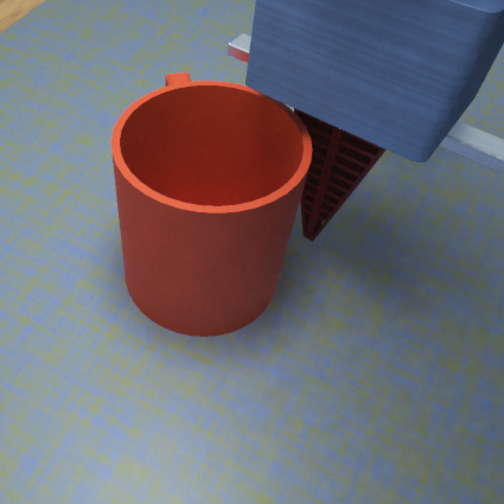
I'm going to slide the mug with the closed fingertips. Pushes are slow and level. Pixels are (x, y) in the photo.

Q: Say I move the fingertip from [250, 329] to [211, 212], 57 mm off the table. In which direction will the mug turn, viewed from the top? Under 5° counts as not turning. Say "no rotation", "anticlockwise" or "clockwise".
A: no rotation
